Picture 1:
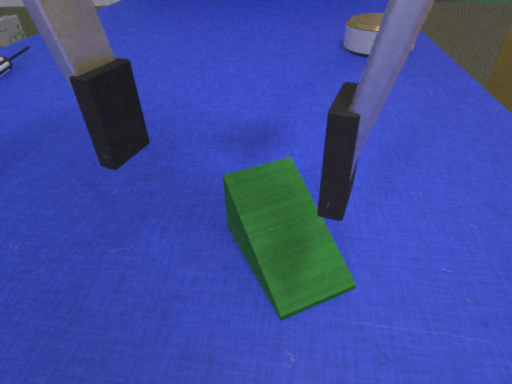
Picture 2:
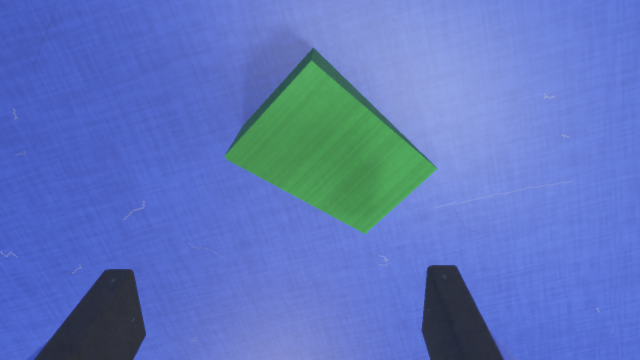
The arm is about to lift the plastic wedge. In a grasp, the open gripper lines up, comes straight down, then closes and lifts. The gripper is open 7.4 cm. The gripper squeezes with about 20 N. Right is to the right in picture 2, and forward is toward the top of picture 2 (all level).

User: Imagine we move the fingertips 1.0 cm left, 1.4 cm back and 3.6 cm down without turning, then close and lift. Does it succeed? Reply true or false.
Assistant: false

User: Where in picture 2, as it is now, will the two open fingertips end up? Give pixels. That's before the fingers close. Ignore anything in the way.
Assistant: (155, 271) and (367, 269)

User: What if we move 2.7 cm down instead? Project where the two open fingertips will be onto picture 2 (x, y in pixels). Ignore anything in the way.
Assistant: (172, 250) and (405, 247)

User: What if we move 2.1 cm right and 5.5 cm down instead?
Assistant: (250, 210) and (448, 208)

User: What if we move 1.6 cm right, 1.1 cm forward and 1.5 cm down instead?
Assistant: (210, 237) and (472, 234)

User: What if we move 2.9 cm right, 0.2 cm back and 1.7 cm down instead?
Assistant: (259, 274) and (507, 271)
